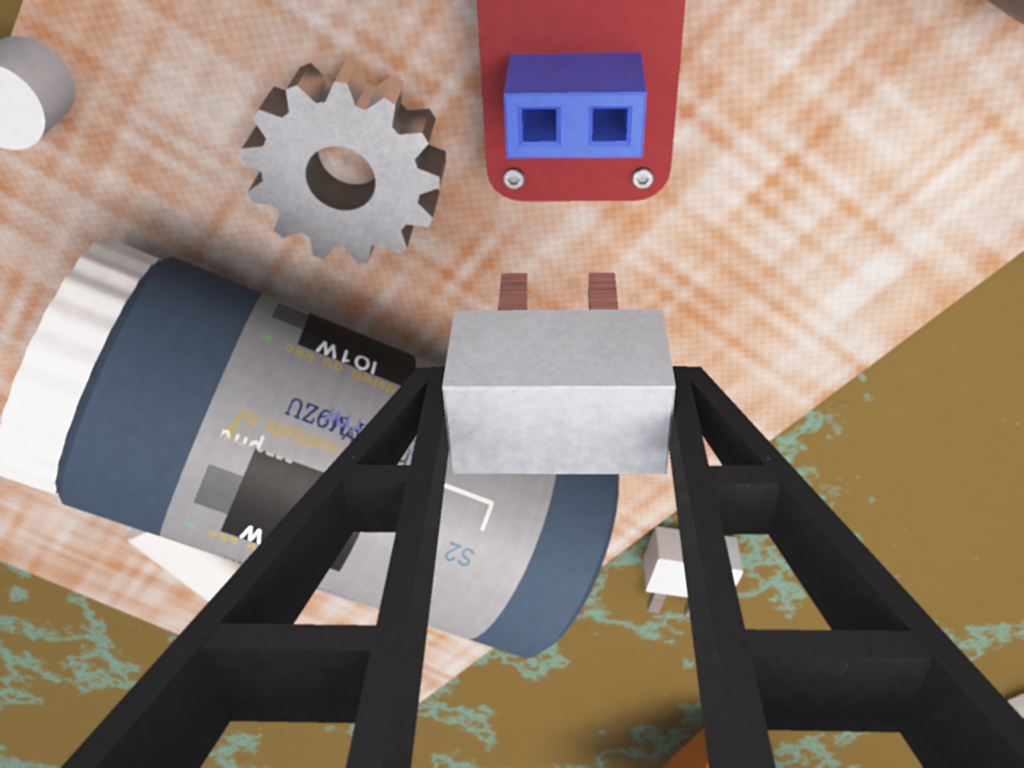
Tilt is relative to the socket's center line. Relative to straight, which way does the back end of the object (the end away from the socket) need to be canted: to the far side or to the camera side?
Far side
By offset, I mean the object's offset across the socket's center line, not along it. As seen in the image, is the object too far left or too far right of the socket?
Too far left
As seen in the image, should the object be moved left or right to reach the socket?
Right
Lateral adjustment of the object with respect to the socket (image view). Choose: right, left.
Right
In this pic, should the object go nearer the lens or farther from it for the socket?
Nearer
